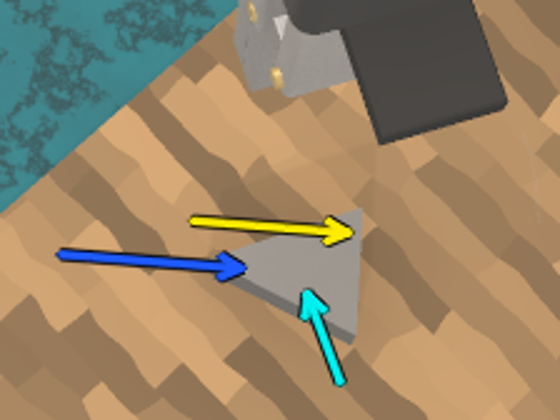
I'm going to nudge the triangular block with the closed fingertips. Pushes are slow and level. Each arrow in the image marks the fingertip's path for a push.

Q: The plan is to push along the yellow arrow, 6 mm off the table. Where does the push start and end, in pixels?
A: From (193, 220) to (347, 232)

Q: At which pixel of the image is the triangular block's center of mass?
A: (306, 272)

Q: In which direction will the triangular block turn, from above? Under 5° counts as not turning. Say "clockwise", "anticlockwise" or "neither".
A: clockwise
